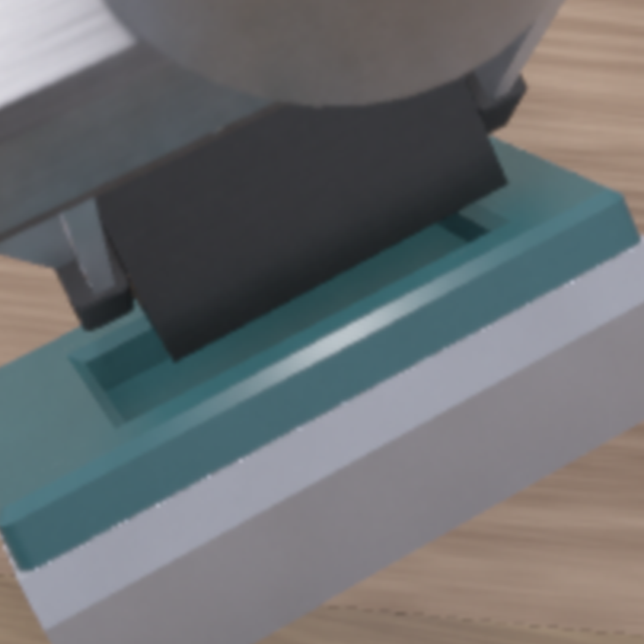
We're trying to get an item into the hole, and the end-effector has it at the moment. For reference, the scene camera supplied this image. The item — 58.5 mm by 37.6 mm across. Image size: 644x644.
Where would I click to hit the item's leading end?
(312, 235)
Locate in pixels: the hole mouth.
(281, 290)
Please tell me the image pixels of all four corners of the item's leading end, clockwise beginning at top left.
(125, 284), (433, 123), (509, 184), (174, 364)
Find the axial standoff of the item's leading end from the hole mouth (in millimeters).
4.4 mm
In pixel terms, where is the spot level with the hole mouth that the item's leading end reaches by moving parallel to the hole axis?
(323, 259)
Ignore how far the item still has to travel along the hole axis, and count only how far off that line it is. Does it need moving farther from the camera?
No.
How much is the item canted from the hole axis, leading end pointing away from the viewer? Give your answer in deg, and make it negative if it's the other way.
7
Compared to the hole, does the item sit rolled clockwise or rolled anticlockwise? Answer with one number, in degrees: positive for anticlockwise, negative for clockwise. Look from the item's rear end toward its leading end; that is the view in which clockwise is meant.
-2
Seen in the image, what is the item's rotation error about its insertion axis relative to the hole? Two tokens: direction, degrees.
clockwise 2
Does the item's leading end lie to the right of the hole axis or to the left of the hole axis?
right
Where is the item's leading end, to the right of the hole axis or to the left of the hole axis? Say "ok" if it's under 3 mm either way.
right
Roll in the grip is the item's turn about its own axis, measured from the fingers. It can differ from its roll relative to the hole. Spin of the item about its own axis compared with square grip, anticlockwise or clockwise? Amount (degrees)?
0°
